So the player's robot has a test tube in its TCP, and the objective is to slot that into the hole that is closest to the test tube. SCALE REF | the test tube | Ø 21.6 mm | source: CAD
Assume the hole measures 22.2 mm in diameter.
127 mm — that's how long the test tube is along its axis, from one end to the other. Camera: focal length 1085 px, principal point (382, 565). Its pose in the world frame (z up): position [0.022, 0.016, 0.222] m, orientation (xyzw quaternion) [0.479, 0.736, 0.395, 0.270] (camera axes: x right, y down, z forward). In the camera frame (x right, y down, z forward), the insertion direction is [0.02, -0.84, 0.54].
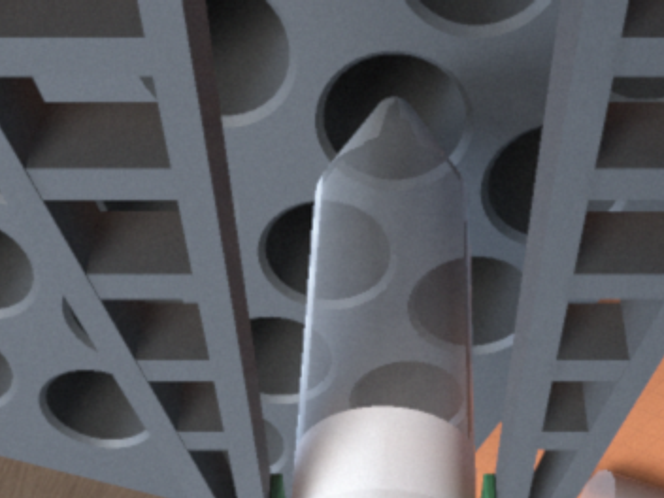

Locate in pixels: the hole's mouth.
(394, 124)
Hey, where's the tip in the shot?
(394, 113)
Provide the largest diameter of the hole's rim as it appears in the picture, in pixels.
143
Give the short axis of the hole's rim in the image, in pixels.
126
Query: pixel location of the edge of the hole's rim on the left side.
(322, 123)
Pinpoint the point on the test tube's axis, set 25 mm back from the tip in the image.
(391, 233)
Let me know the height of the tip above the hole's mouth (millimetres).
4
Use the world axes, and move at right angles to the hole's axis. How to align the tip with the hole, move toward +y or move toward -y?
+y
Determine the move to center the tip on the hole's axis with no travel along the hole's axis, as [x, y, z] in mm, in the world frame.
[4.3, 1.8, 0.0]
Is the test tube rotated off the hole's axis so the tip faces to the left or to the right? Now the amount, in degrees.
0°
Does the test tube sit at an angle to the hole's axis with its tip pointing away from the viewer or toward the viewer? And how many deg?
3° toward
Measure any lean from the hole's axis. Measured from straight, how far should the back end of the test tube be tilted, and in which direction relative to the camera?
3°, toward the camera
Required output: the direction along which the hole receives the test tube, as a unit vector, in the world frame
[0.00, 0.00, -1.00]
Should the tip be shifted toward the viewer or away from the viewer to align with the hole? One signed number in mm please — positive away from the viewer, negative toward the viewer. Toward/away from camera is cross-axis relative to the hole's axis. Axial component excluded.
5
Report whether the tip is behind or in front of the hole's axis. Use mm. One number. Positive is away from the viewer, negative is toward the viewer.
-5
